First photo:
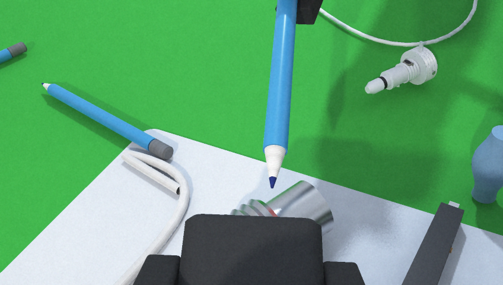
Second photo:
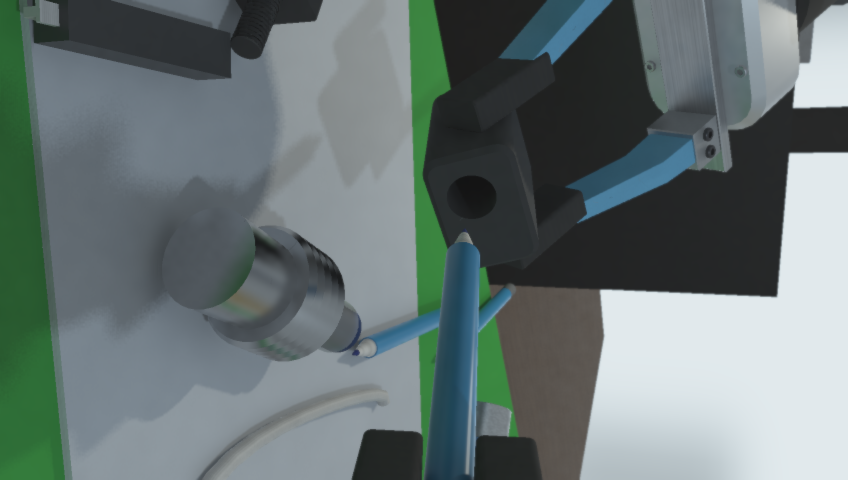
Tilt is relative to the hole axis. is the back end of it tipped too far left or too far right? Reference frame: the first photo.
right
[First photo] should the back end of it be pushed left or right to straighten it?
left
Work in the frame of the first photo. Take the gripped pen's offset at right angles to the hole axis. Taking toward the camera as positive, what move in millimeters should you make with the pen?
1.8 mm
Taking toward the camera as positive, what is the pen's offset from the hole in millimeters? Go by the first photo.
-1.8 mm
